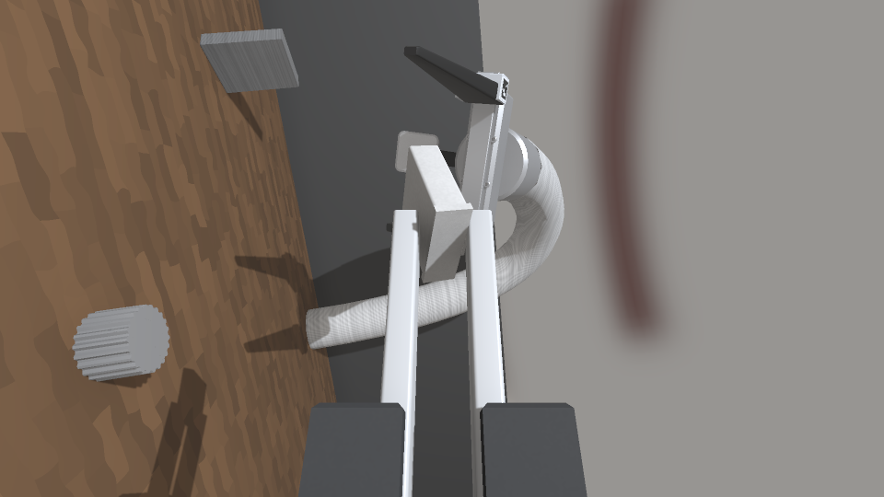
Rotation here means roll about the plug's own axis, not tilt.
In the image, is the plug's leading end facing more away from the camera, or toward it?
Away
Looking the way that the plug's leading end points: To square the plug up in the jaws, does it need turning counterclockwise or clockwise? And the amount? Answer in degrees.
9° counterclockwise
